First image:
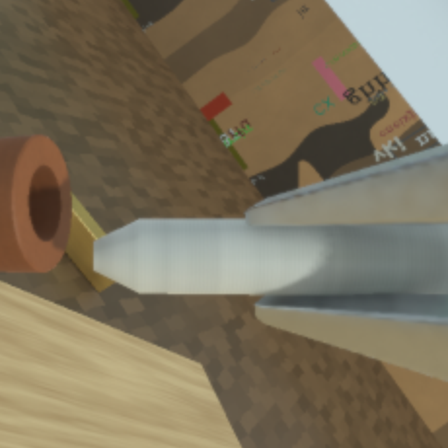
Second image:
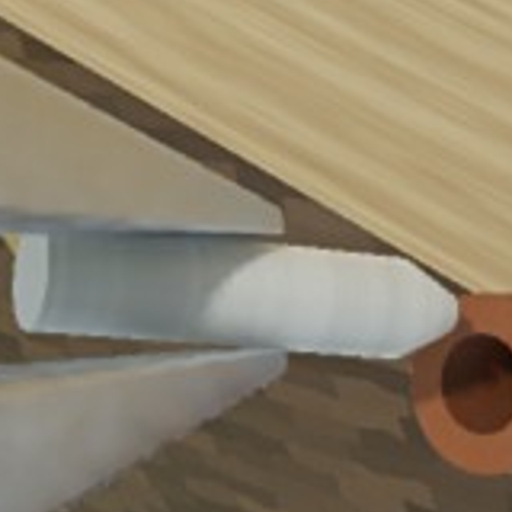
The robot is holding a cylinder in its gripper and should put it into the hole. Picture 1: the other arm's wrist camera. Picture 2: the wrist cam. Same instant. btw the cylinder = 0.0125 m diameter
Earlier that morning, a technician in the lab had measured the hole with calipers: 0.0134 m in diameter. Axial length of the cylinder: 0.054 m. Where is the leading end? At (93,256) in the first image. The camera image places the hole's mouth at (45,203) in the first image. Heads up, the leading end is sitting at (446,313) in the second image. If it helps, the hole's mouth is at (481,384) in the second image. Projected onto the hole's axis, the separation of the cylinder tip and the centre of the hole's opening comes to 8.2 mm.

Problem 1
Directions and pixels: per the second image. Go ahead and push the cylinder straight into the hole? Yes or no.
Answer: No. Tilt the cylinder's back end 5.4° toward the bottom of the picture and 19.3° toward the viewer, pivoting on its leading end. Move the cylinder 9.3 mm toward the bottom of the picture and 0.8 mm away from the viewer. Then push it straight in.
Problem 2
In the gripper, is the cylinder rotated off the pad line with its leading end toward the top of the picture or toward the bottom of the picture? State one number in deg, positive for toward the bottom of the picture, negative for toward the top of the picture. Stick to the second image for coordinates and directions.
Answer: 6.6
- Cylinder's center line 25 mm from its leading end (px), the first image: (248,256)
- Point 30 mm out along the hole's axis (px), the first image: (221,197)
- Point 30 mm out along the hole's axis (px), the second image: (330,393)
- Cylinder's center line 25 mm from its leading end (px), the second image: (270,296)
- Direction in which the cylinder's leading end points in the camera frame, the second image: [0.88, 0.08, 0.46]
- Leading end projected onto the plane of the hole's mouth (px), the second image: (484,313)
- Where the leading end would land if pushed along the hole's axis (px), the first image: (49,256)
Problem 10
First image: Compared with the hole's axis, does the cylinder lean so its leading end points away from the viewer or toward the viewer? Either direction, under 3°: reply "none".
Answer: Toward
